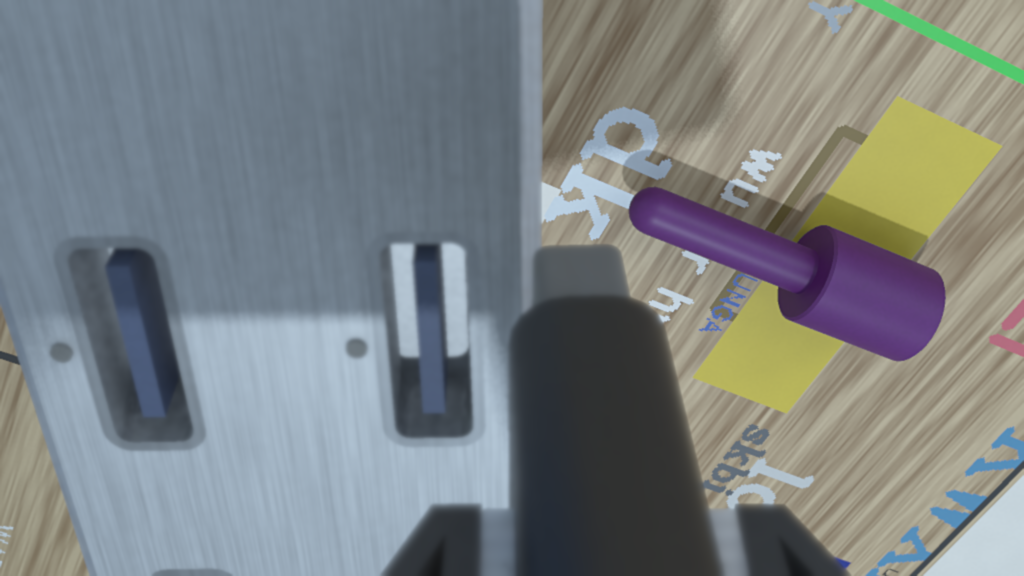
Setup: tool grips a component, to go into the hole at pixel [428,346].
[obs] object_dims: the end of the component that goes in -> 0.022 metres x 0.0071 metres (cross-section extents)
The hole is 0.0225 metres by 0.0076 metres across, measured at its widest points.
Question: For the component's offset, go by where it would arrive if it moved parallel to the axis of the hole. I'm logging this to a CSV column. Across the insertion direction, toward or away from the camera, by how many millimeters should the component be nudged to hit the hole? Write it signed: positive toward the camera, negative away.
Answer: -5.1
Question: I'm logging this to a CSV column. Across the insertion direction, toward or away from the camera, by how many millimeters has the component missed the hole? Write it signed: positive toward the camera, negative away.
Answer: 5.1
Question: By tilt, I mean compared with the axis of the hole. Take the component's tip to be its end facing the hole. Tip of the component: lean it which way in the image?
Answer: Right
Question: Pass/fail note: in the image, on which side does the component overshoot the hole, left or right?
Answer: Right
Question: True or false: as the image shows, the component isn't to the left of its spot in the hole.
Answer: True
